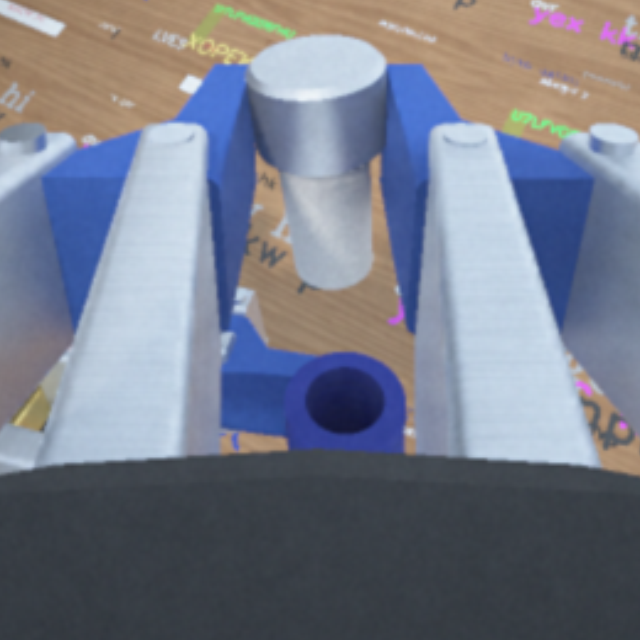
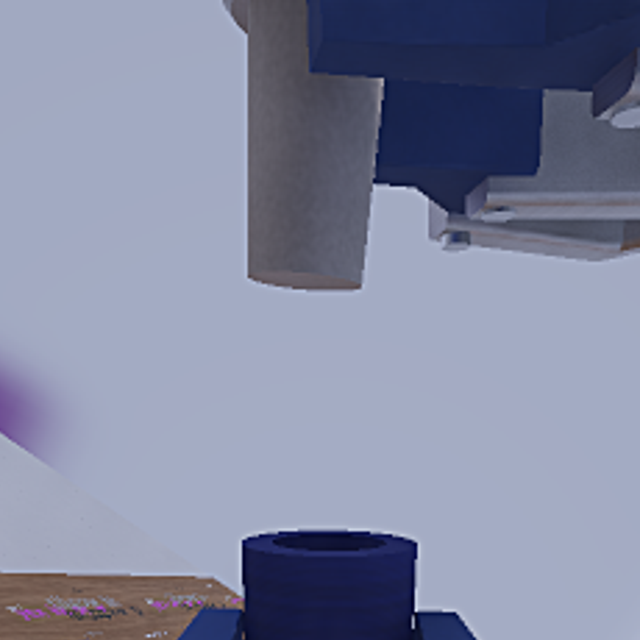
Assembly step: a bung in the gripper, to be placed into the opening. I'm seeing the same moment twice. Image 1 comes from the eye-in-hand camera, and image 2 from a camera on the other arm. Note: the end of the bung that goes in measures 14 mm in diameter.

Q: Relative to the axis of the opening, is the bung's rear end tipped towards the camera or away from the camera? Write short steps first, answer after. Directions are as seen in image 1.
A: If it were straight, the bung would be seen about 50° from end-on
It's seen about 48° from end-on
Its rear end leans 50 - 48 = 2° towards the camera, so its tip points away from the camera
Answer: towards

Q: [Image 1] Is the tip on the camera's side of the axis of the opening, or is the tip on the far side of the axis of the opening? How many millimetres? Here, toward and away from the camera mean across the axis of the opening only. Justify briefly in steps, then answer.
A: Image 1: tip at (333, 261), opening at (344, 399)
Image 2: tip at (305, 282), opening at (329, 541)
Let g be the gap along the axis, d the offset away from image 1's camera, and s the offset to the right in image 1
s ≈ -1.4 mm
In image 1 it looks 21.2 mm out along the axis: 0.63 g + 0.78 d + 0.01 s = 21.2
In image 2 it looks 28.8 mm out along the axis: 0.99 g - 0.03 d + 0.14 s = 28.8
Solving: g = 29.4 mm, d = 3.5 mm
Answer: far side, 3.5 mm

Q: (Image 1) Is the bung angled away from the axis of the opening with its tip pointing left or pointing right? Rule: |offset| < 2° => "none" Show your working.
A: Tip at (333, 261)
30 mm back along its center line: (318, 104)
If it were straight, that would be at (329, 98)
The difference has a component of 10.8 px left
At about 6.9 px/mm, that's 10.8 / 6.9 = 1.6 mm
Its rear end leans asin(1.6 / 30) = 3° that way, so its tip points right
Answer: right
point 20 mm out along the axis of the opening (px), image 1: (343, 317)
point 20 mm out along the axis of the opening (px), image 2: (331, 373)
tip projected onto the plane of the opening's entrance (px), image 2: (305, 544)
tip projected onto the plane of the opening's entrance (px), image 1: (337, 383)

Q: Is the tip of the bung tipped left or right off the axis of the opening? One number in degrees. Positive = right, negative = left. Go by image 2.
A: -4

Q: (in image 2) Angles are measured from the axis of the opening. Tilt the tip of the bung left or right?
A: Right

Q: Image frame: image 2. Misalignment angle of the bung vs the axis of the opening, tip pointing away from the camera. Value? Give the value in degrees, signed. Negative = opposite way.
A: 2
